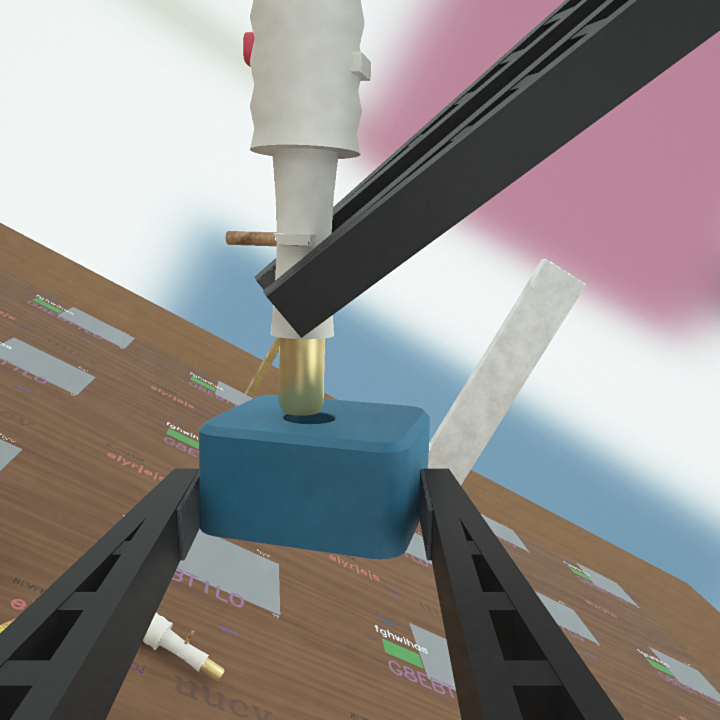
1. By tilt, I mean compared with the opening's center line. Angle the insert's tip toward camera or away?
toward
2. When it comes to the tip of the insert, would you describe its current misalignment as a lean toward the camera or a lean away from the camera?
Away
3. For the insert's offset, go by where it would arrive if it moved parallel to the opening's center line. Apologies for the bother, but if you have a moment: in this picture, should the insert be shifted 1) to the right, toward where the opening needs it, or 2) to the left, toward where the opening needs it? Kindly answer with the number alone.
1
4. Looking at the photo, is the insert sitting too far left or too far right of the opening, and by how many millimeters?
Too far left, 1.5 mm
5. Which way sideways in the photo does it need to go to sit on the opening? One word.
right
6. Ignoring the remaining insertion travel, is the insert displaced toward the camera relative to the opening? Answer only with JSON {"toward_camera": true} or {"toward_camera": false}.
{"toward_camera": false}
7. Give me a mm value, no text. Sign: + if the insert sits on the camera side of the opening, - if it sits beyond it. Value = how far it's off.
-1.3
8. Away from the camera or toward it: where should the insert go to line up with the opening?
Toward it
